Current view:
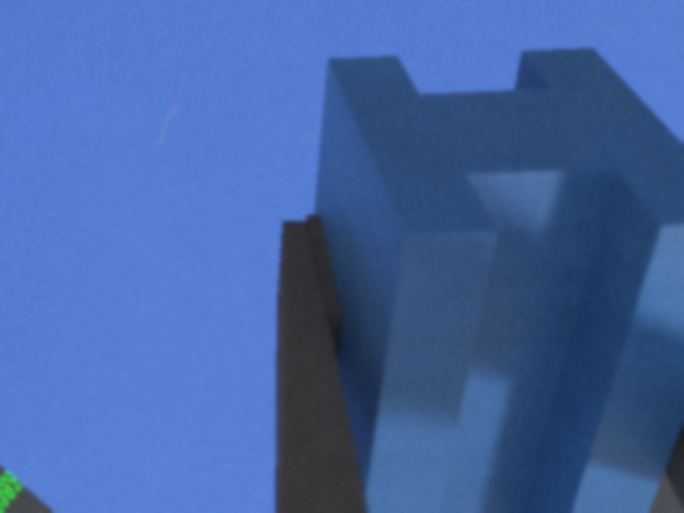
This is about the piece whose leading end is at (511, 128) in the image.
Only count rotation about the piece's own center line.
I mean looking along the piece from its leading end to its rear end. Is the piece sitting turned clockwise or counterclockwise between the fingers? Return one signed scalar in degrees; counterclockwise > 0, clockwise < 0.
4.4
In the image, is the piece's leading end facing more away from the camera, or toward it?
Toward
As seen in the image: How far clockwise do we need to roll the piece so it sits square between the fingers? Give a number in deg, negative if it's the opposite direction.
4.4
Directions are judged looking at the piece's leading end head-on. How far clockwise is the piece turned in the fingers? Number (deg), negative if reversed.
-4.4
